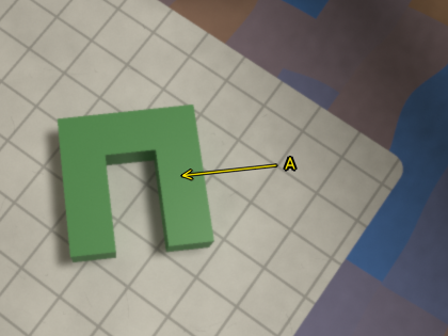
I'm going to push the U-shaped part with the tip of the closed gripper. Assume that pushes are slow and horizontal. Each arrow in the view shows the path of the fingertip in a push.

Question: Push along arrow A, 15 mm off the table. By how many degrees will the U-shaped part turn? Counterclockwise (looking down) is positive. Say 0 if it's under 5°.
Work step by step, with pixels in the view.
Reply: The push goes from [276, 165] to [182, 175].
In the view, it goes mostly left.
The center of mass is at [132, 176].
The push's line passes through the center of mass.
Pushing left, through the center of mass, slides it with almost no turn.
Answer: 0
